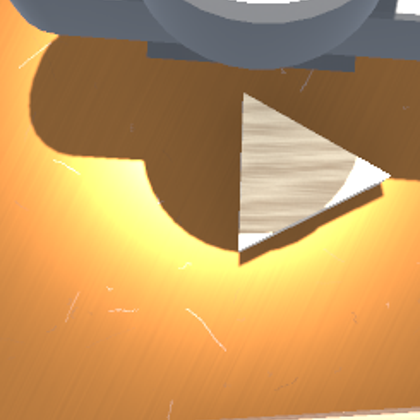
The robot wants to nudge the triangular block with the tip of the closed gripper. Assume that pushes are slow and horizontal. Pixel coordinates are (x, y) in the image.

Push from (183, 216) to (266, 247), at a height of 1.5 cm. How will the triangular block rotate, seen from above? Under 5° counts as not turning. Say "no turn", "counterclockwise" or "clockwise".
counterclockwise
